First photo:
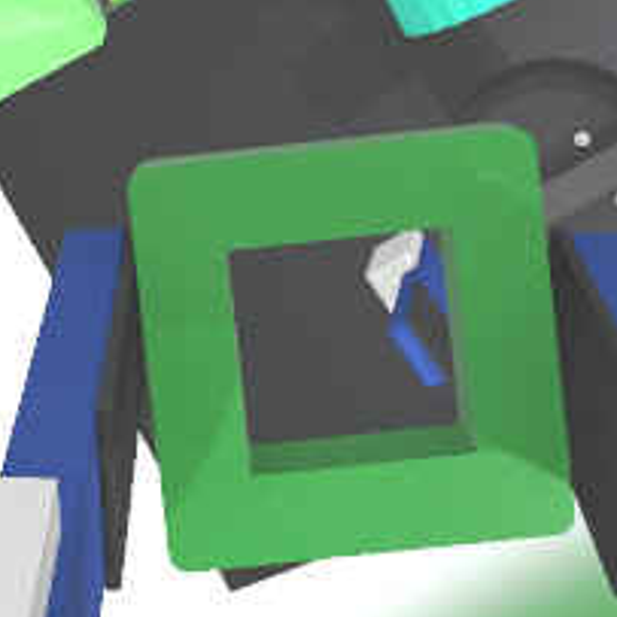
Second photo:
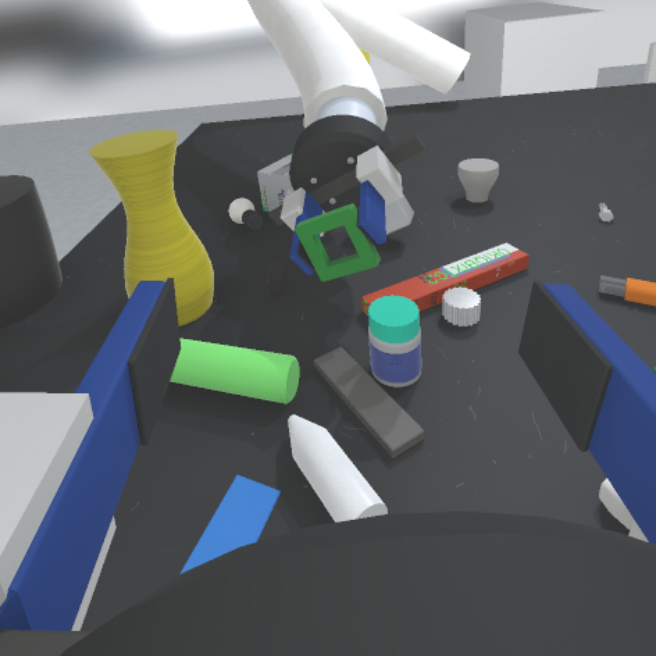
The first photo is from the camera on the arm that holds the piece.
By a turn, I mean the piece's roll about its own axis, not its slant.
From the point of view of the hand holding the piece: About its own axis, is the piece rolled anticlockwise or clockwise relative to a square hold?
Anticlockwise
